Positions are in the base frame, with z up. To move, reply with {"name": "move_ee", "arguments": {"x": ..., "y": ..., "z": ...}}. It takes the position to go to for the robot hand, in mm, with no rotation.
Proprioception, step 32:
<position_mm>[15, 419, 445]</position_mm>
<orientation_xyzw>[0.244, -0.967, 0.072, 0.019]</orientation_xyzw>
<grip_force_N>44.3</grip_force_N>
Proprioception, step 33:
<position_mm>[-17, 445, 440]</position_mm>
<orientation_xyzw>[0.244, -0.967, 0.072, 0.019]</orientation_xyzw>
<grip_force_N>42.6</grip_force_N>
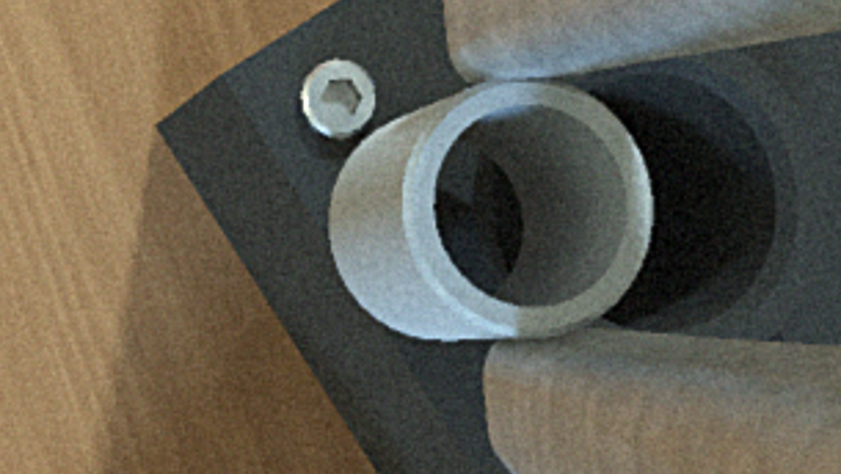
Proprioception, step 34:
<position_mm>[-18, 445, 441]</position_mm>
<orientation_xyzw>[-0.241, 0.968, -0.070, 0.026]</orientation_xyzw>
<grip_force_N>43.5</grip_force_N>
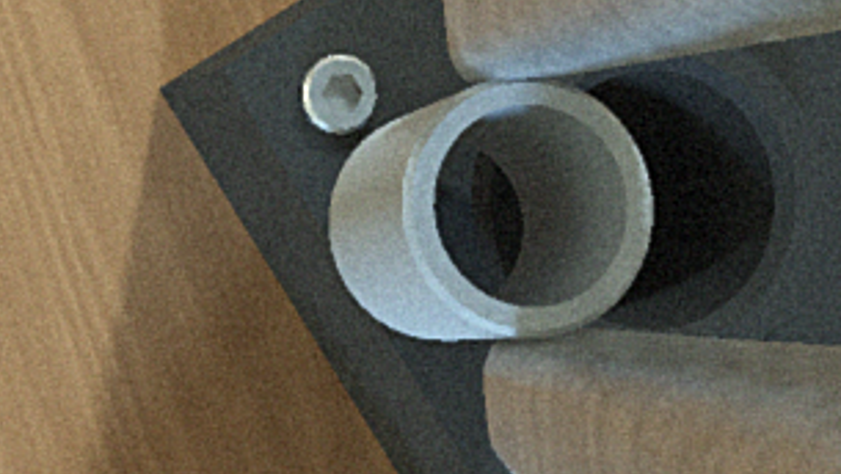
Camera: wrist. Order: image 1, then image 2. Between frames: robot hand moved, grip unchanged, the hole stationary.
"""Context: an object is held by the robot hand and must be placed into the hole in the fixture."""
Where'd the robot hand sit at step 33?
[-17, 445, 440]

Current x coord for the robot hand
-18 mm
